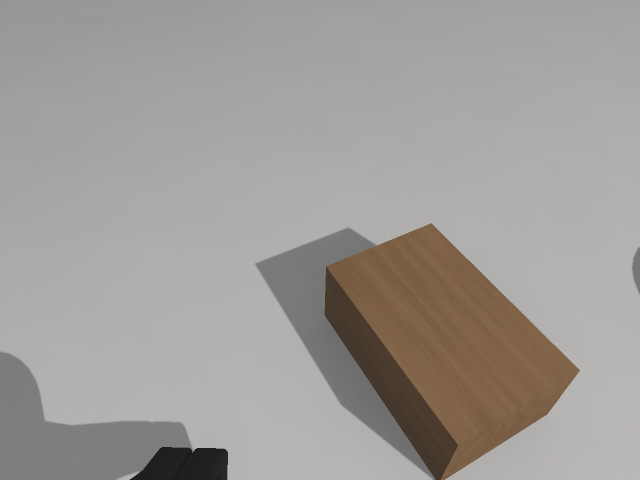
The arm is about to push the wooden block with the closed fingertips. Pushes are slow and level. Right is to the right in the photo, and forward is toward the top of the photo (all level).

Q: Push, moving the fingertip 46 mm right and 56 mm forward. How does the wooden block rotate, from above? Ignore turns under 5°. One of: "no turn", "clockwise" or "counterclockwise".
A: clockwise
